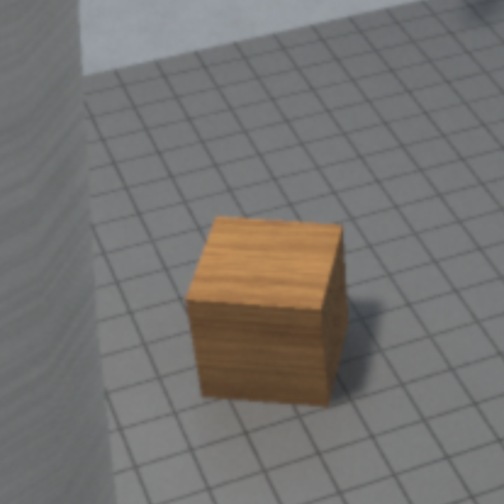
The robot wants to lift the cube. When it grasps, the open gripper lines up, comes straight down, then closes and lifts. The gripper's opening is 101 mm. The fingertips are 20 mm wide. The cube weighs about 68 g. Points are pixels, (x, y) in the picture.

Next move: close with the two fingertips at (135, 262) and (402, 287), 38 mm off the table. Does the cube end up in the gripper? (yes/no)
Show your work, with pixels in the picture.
Way in: clear.
The fingers overlap it by 10 mm from their tips.
Width at the pads: 48 mm
Once gripped, the pads press on it head-on.
Weight: about 68 g
Center of mass: (271, 311), 4 mm horizontally from the middle of where it's gripped
The pads can hold that.
Answer: yes
